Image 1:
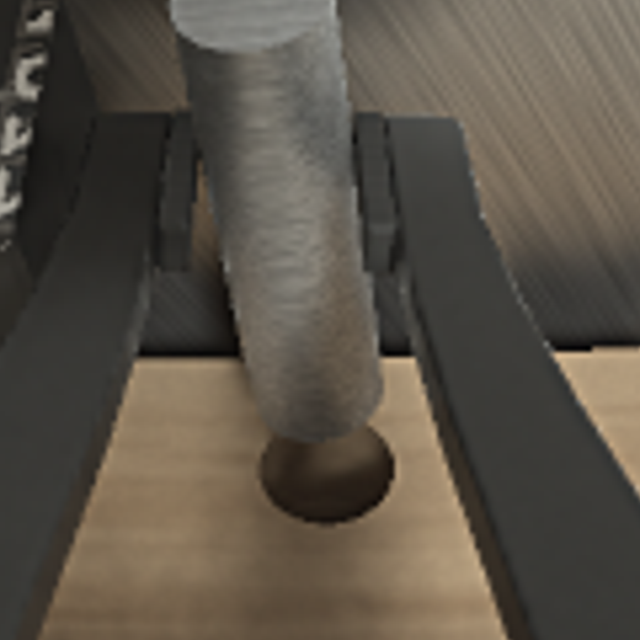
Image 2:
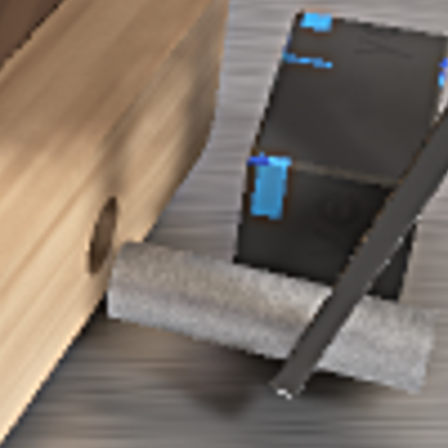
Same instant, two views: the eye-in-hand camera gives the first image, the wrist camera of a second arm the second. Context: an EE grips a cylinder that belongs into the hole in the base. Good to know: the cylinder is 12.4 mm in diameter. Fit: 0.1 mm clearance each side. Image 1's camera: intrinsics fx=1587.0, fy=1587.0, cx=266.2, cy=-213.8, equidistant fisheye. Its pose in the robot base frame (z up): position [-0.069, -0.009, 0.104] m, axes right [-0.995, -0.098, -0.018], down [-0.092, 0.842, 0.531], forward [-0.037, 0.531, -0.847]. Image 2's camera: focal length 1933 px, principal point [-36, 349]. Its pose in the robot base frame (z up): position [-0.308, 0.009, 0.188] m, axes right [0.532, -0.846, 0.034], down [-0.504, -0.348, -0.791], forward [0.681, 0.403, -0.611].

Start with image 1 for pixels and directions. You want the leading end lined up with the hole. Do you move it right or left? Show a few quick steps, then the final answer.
Leading end at [318, 389], hole at [327, 468]
Gap along the axis ≈ 2.9 mm
Pushed straight in, it lands at [318, 407]
Its miss has a component of 7.9 px left
Scale that way ≈ 10.57 px/mm
Offset = 7.9 / 10.57 = 0.7 mm
So: Right
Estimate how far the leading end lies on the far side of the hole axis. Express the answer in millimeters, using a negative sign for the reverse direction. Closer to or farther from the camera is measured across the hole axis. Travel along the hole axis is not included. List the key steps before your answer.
Image 1: leading end at [318, 389], hole at [327, 468]
Image 2: leading end at [118, 277], hole at [102, 236]
Let g be the gap along the axis, d the offset away from image 1's camera, and s the offset to the right in image 1
s ≈ -0.7 mm
In image 1 it looks 7.6 mm out along the axis: 0.55 g + 0.84 d = 7.6
In image 2 it looks 4.0 mm out along the axis: 0.96 g + 0.15 d - 0.21 s = 4.0
Solving: g = 2.9 mm, d = 7.2 mm
So: +7.2
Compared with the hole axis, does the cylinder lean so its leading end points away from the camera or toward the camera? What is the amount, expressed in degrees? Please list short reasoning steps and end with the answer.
If it were straight, the cylinder would be seen about 36° from end-on
It's seen about 37° from end-on
Its back end leans 37 - 36 = 1° away from the camera, so its leading end points toward the camera
So: Toward, 1 degree
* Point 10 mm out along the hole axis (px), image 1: [326, 407]
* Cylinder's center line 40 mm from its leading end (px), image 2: [372, 339]
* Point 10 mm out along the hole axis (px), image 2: [163, 254]
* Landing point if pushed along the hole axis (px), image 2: [100, 272]
